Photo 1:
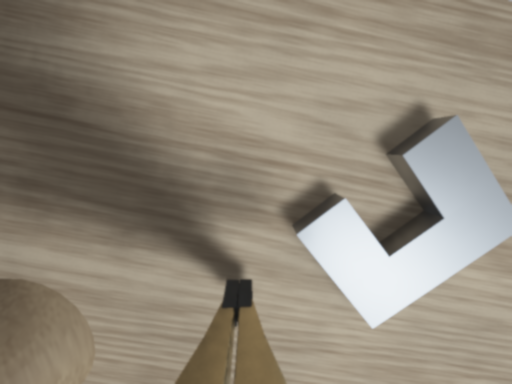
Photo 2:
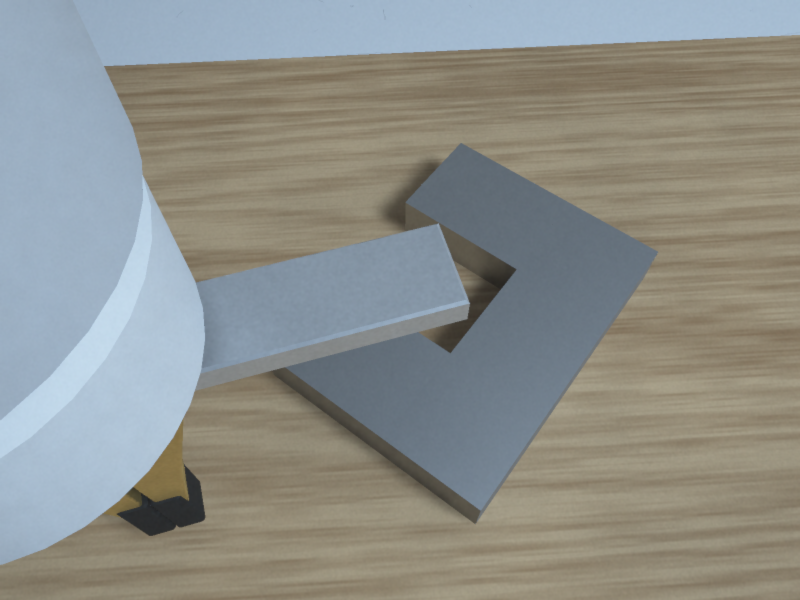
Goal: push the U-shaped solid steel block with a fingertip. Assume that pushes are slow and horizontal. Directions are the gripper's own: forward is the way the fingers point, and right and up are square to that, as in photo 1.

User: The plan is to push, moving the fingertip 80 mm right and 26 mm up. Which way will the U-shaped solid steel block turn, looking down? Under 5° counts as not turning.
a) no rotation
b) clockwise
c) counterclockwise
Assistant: a
